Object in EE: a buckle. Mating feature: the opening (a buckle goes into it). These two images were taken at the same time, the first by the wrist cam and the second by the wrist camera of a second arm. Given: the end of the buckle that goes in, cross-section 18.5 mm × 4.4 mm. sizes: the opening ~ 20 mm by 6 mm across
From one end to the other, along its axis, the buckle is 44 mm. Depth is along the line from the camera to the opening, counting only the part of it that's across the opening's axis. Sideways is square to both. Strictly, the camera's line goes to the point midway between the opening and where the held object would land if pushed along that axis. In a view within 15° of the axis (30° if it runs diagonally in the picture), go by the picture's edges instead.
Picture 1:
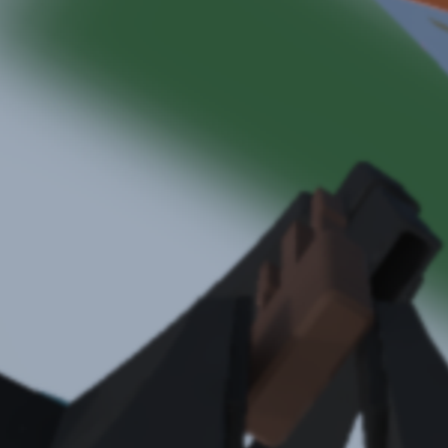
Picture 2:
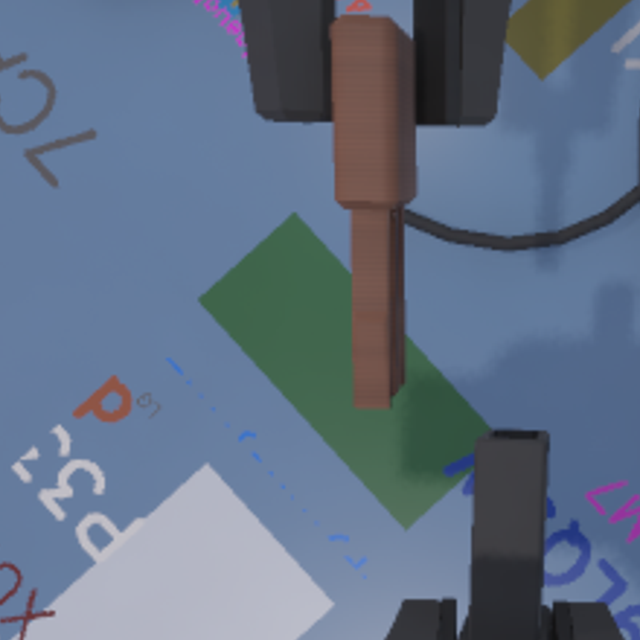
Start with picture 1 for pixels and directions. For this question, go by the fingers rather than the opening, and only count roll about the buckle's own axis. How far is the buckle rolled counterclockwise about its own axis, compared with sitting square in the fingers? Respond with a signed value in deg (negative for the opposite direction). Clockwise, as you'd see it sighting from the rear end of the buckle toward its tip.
-31.4

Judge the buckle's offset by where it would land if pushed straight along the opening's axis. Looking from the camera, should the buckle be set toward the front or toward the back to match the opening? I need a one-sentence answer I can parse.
It should be set toward the back.

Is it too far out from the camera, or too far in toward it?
Too far in toward the camera, 15.6 mm.

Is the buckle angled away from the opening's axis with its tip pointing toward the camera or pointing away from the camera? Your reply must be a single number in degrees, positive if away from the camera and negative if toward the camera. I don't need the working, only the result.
-4.0

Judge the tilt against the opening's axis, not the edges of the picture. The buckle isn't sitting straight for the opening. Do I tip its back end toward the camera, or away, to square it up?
Toward

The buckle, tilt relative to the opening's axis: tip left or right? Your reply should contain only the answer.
right
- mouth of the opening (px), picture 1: (384, 287)
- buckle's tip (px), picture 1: (301, 234)
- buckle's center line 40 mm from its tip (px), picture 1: (302, 358)
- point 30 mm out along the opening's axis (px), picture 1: (423, 351)
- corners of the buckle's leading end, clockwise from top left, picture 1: (318, 185), (342, 200), (283, 283), (259, 268)
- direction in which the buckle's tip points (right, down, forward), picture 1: [-0.01, -0.36, 0.93]
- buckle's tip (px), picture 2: (381, 394)
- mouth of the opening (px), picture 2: (515, 434)
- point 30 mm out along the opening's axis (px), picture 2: (524, 192)
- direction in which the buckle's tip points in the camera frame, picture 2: [-0.02, 0.96, 0.28]
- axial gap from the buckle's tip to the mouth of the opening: 4.2 mm
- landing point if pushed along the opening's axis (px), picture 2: (380, 428)
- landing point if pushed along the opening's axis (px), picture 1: (298, 228)

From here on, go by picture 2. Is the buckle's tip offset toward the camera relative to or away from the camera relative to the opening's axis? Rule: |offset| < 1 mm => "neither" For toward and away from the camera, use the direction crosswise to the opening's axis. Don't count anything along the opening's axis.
away
